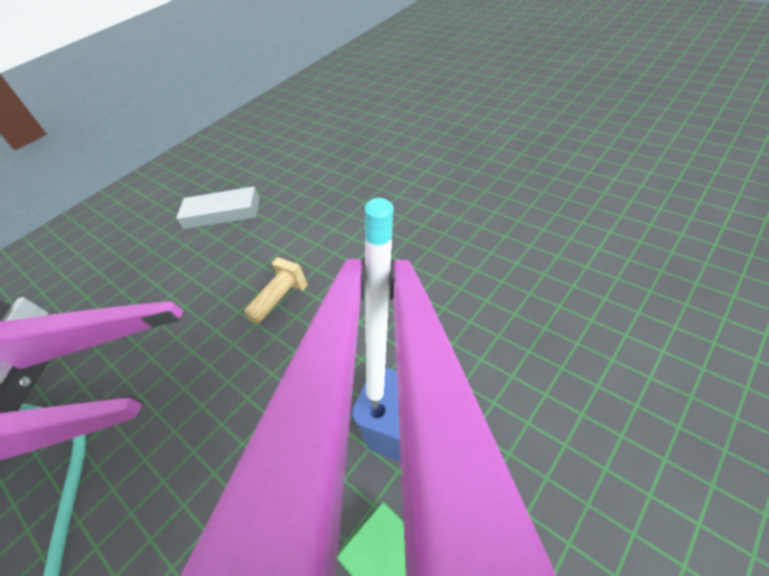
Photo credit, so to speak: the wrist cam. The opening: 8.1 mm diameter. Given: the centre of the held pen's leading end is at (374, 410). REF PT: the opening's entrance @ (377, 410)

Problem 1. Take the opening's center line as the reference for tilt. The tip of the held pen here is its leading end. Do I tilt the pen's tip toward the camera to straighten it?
Yes.
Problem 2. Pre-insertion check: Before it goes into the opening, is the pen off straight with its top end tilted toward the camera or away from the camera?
Its top end is tilted 3.7° toward the camera.
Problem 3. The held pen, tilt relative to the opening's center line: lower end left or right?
left
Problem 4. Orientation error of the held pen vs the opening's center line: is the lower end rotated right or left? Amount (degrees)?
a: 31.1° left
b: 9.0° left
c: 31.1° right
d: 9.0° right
b
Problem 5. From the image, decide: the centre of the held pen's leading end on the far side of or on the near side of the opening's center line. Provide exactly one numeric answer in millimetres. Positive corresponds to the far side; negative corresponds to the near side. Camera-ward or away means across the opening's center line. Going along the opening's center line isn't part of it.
-0.8
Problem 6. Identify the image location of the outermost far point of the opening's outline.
(374, 403)
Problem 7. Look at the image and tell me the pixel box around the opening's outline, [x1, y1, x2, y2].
[369, 402, 385, 418]
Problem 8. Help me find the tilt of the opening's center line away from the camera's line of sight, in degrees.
27.5
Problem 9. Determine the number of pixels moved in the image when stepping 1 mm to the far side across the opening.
1.9
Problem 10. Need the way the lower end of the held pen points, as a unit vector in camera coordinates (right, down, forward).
[-0.03, 0.65, 0.76]
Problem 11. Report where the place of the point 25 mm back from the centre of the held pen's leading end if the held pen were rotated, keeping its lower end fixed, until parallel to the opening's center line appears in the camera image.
(365, 384)
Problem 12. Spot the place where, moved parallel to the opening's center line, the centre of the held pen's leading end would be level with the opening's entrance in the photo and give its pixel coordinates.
(375, 412)
